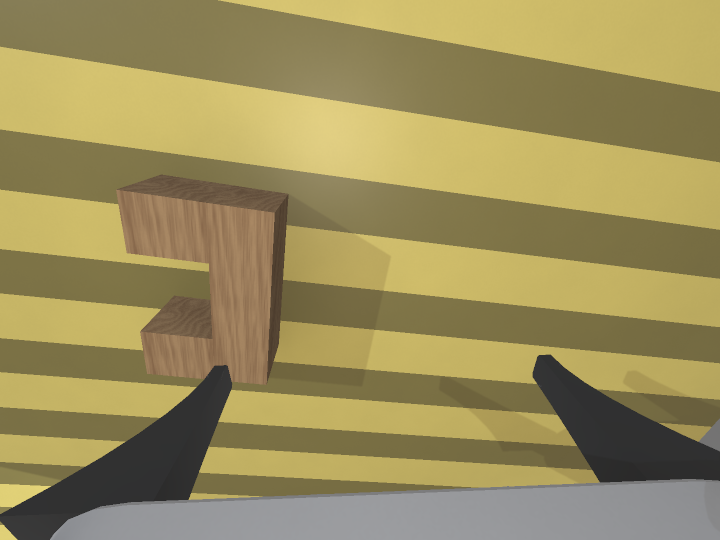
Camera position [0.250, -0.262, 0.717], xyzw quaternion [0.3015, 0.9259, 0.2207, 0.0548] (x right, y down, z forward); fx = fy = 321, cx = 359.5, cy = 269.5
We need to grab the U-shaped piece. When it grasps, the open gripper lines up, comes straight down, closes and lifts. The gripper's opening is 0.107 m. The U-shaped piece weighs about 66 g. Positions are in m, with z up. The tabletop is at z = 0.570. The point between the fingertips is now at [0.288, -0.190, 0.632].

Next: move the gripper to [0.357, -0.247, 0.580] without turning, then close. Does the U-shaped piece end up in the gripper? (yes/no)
yes

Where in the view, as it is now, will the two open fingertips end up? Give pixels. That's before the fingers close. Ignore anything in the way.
[72, 289] and [298, 283]

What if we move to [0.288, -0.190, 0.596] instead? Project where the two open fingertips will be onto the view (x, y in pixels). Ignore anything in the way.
[256, 316] and [493, 309]

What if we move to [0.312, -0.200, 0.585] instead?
[209, 312] and [430, 306]
